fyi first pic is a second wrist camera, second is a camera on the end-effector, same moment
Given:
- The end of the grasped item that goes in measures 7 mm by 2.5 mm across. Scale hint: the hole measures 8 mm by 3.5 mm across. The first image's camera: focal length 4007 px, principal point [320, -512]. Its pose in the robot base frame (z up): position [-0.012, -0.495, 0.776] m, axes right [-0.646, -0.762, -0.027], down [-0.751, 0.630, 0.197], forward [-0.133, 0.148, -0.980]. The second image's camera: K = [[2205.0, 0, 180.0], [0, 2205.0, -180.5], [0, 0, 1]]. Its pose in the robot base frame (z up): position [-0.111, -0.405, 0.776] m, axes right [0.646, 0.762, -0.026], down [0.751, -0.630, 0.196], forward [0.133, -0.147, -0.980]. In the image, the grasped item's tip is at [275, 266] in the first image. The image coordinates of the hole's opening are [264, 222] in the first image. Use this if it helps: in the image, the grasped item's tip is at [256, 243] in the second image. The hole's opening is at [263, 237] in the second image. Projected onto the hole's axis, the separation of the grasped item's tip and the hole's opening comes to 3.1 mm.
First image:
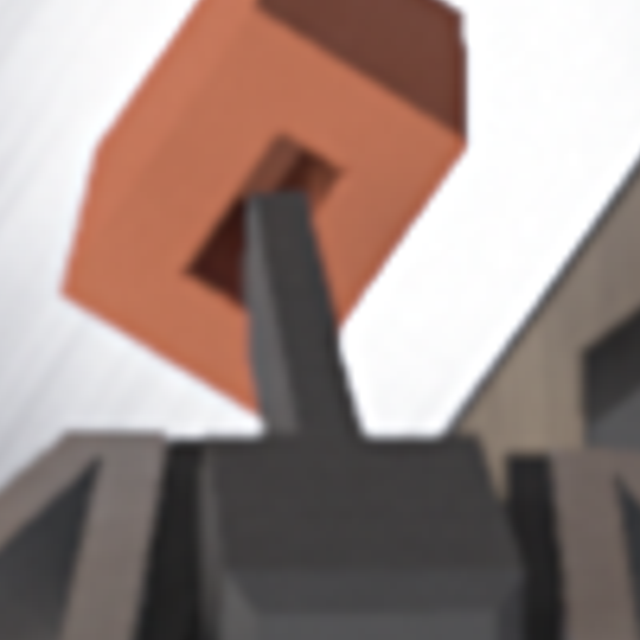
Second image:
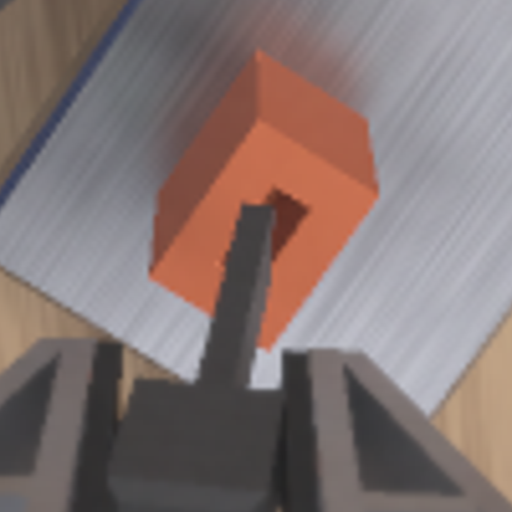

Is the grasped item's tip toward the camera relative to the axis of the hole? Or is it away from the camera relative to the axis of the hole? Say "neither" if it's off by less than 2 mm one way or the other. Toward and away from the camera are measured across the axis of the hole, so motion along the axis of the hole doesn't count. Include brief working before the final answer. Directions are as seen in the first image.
The first image: tip at [275, 266], hole at [264, 222]
The second image: tip at [256, 243], hole at [263, 237]
Let g be the gap along the axis, d the offset away from the first image's camera, and s the offset to the right in the first image
s ≈ 0.7 mm
In the first image it looks 1.8 mm out along the axis: 0.37 g + 0.93 d = 1.8
In the second image it looks 0.5 mm out along the axis: 0.38 g - 0.92 d - 0.12 s = 0.5
Solving: g = 3.2 mm, d = 0.7 mm
=> neither
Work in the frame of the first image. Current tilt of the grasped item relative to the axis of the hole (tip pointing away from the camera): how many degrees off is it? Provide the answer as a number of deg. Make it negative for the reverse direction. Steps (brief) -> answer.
Tip at [275, 266]
30 mm back along its center line: [334, 545]
If it were straight, that would be at [244, 588]
The difference has a component of 49.0 px toward the camera
At about 25.67 px/mm, that's 49.0 / 25.67 = 1.9 mm
Its rear end leans asin(1.9 / 30) = 4° that way, so its tip points away from the camera
=> 4
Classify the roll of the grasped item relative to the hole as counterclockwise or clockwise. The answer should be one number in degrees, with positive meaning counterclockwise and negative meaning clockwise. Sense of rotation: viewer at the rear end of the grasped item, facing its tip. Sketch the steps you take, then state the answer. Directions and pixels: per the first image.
Across its tip, its midline runs from [246, 265] to [304, 266]
Matched to the hole, that would run from [251, 251] to [300, 280]
So it's rolled about 31° counterclockwise
=> 31
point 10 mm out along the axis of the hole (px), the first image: [254, 312]
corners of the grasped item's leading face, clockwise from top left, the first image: [249, 188], [307, 188], [302, 343], [244, 343]
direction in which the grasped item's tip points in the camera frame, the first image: [-0.08, -0.14, 0.99]
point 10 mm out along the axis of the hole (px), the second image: [265, 287]
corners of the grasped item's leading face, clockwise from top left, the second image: [242, 200], [274, 203], [270, 285], [238, 282]
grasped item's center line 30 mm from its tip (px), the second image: [210, 439]
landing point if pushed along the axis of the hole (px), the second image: [256, 228]
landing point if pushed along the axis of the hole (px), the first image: [278, 238]
